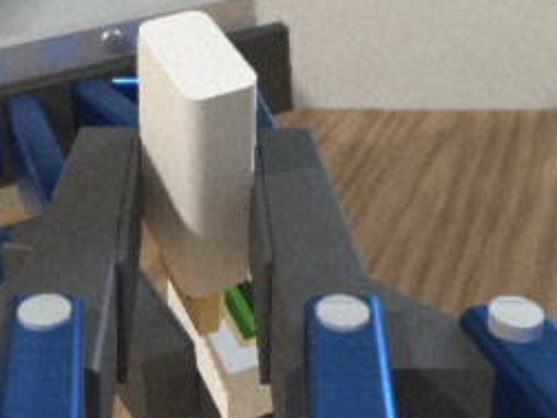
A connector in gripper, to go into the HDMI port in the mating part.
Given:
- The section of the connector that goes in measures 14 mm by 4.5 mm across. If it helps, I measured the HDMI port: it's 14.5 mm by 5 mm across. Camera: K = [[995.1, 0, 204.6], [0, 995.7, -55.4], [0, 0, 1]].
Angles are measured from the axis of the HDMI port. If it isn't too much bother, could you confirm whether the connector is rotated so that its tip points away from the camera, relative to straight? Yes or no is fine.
Yes
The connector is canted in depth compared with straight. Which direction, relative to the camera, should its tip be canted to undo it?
Toward the camera
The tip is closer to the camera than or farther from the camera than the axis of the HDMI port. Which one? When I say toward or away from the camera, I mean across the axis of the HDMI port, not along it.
closer
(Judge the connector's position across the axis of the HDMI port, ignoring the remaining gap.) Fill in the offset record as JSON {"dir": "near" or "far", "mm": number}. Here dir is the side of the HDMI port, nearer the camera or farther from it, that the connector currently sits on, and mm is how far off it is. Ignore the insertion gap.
{"dir": "near", "mm": 4.0}
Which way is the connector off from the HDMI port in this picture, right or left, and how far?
Left, 6.4 mm
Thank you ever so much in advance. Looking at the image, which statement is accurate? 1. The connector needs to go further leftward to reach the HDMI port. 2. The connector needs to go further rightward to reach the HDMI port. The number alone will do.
2
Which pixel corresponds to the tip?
(193, 294)
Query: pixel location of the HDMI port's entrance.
(240, 297)
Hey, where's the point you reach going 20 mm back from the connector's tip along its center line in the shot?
(194, 183)
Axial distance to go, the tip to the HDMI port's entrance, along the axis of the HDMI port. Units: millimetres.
4.5 mm
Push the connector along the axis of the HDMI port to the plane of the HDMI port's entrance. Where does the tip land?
(193, 318)
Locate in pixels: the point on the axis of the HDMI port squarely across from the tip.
(240, 273)
